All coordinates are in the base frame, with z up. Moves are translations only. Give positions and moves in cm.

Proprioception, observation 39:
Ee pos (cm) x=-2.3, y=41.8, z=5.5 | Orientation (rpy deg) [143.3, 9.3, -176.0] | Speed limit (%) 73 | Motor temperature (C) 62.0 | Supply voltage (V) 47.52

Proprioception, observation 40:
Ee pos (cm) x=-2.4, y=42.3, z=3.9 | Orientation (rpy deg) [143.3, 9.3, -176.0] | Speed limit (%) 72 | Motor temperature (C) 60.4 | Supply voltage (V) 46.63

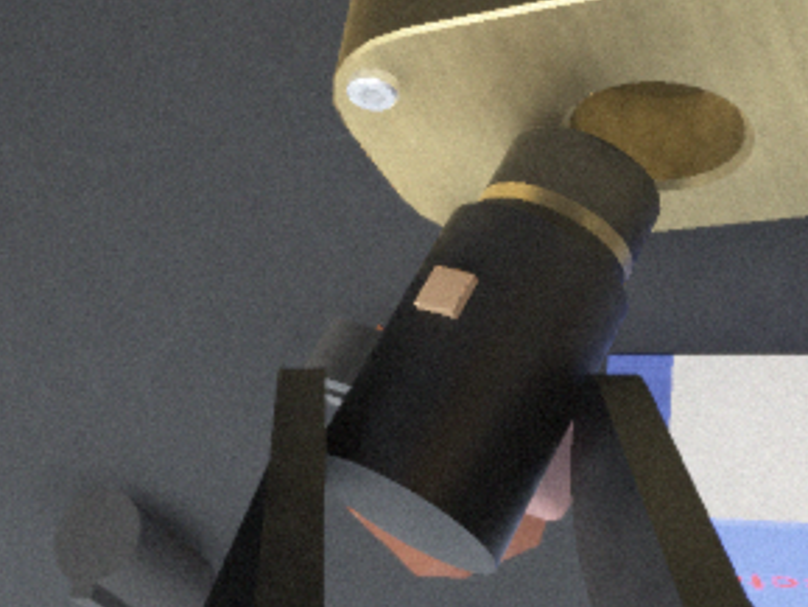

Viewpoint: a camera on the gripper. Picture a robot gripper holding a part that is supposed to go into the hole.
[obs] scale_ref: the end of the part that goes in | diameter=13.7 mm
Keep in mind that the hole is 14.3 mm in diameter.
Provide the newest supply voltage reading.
46.63 V

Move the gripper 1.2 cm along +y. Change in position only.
x=0.0, y=1.2, z=0.0

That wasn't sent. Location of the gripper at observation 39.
x=-2.3, y=41.8, z=5.5
